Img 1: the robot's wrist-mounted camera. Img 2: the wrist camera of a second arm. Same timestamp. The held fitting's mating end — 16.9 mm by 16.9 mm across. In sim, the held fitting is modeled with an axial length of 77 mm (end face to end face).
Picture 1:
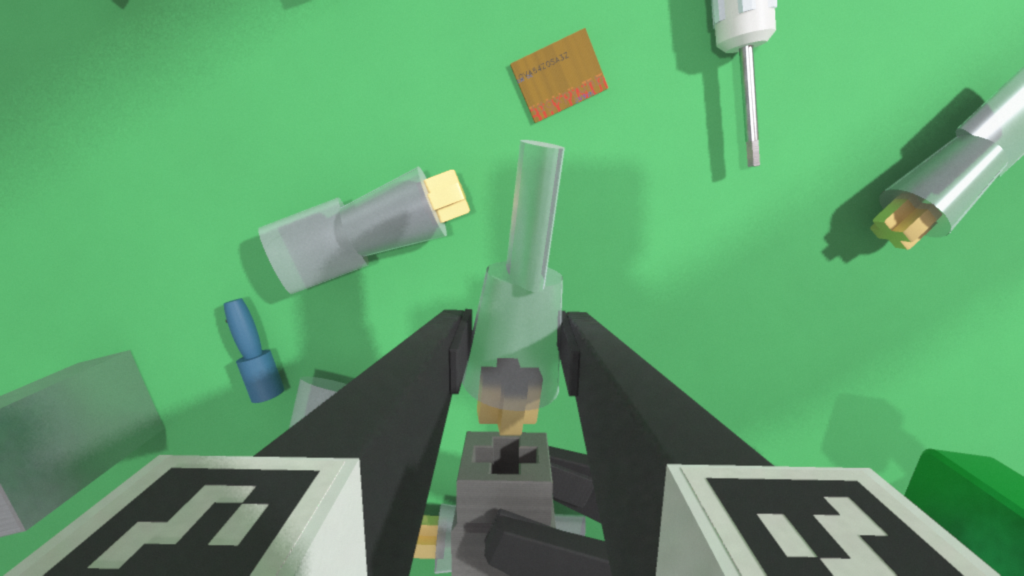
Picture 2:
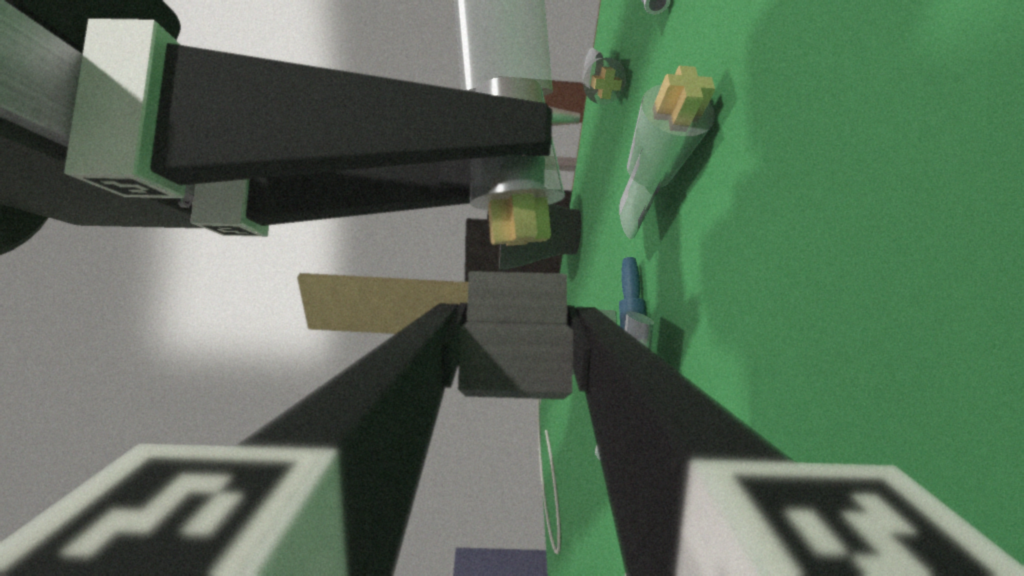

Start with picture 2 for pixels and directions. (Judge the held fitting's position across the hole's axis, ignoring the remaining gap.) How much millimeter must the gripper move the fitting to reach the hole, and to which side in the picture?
0.6 mm to the left
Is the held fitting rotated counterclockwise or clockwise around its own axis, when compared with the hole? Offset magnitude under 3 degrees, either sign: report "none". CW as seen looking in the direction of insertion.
Counterclockwise
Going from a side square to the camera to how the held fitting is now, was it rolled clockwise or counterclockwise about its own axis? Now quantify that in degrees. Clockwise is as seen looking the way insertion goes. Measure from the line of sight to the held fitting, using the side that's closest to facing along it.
Counterclockwise, 11 degrees
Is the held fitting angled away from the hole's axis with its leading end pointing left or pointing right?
Right
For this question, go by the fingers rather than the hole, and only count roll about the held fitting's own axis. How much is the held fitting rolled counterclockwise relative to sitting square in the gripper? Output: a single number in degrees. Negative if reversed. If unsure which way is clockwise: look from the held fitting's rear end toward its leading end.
10
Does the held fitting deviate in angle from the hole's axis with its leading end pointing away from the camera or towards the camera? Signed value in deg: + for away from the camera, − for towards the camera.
6
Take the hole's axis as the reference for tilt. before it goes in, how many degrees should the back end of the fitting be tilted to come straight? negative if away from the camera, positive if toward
-6°
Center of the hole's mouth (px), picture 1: (505, 454)
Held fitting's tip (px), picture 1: (506, 417)
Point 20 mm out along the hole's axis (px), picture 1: (506, 391)
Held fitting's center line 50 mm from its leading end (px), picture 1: (527, 253)
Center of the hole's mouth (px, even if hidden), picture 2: (517, 279)
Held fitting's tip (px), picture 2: (520, 241)
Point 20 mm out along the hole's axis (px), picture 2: (519, 213)
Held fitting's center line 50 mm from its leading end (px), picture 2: (506, 75)
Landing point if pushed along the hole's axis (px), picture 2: (519, 279)
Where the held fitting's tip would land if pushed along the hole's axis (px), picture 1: (505, 452)
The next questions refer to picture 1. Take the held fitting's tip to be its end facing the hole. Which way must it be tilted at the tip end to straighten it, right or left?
right
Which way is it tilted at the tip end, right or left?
left
